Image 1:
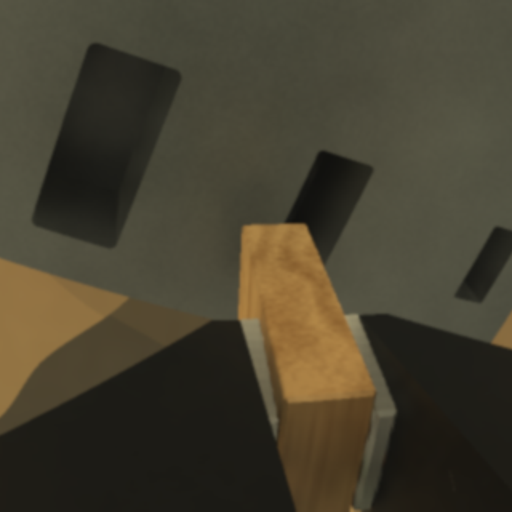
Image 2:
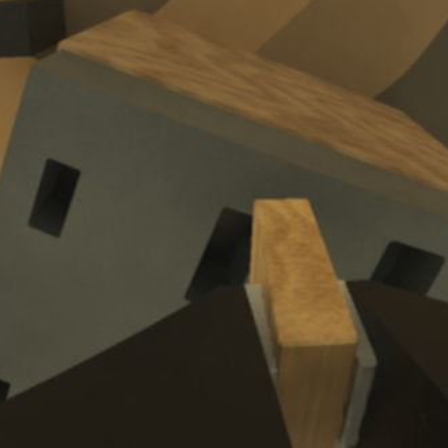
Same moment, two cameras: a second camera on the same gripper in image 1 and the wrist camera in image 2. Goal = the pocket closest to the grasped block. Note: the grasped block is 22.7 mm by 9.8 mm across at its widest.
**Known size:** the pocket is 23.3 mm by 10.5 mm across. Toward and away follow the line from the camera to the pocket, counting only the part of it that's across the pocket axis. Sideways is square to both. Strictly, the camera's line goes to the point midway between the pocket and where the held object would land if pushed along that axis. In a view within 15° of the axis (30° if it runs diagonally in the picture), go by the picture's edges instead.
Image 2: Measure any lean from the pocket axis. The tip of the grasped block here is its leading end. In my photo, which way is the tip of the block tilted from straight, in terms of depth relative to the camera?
Toward the camera

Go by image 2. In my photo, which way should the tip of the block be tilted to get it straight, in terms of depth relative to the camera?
Away from the camera

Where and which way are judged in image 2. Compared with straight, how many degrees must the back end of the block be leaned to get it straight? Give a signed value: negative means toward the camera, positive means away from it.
-4°

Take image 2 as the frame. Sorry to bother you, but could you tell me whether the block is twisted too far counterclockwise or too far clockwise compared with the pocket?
Counterclockwise

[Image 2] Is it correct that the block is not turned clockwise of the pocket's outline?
Yes

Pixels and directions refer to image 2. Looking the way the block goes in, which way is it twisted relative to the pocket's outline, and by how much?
Counterclockwise, 20°

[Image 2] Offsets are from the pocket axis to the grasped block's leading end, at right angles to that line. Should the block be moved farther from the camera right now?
Yes

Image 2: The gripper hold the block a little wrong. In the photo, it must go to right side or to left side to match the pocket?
Left side

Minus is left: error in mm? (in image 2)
10.0 mm

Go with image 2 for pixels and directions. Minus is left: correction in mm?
-10.0 mm
